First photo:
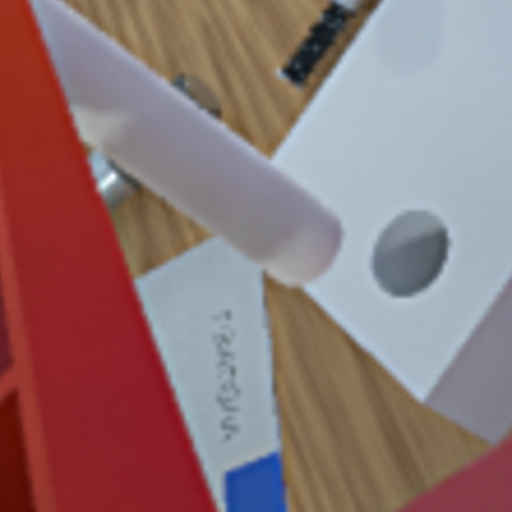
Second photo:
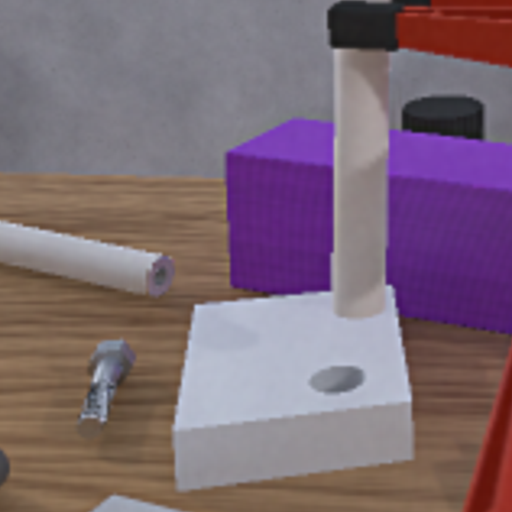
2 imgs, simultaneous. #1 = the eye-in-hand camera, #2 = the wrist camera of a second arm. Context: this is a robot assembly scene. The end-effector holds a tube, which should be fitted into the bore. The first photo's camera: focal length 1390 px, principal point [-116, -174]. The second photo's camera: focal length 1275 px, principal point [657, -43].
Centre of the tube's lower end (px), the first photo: [304, 243]
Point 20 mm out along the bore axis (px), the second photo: [335, 297]
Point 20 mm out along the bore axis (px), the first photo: [305, 187]
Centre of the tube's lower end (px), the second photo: [358, 309]
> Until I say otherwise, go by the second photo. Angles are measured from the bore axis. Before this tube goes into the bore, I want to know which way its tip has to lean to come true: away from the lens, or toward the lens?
Away from the lens
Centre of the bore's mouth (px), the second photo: [337, 379]
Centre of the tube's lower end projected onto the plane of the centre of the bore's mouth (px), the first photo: [407, 306]
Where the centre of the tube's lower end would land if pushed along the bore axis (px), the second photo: [361, 389]
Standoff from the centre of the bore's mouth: 19.3 mm
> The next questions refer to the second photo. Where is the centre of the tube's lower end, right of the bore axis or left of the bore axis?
Right
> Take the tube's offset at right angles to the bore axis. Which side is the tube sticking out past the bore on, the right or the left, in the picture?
right
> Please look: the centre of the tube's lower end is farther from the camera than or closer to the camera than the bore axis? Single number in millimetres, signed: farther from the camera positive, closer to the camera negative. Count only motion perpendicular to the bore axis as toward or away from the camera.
-5.6
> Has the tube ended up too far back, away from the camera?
No
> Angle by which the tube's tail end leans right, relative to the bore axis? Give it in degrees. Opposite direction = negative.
2
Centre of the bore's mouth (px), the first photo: [409, 252]
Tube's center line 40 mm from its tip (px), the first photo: [88, 83]
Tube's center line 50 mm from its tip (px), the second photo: [362, 87]
